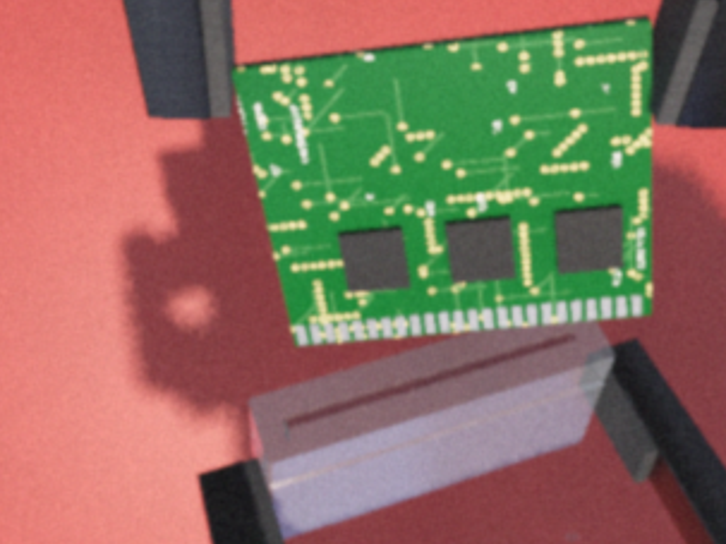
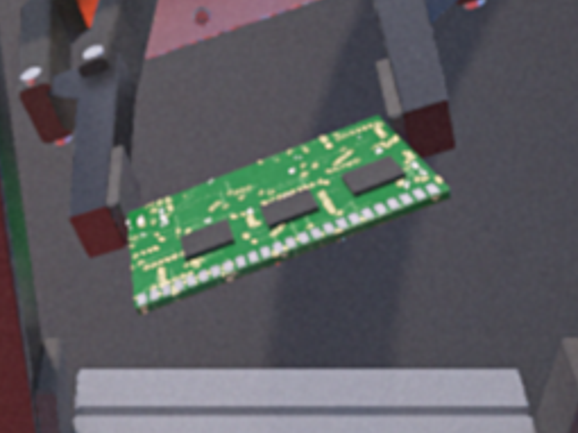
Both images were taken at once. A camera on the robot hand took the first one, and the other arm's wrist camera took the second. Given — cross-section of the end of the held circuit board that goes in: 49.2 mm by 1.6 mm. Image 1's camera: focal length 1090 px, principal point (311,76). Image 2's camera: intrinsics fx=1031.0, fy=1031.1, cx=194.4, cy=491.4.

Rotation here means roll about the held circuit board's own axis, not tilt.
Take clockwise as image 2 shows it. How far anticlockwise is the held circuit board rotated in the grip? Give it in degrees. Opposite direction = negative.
1
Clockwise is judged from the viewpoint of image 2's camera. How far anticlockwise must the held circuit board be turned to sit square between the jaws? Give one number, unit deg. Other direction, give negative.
-1
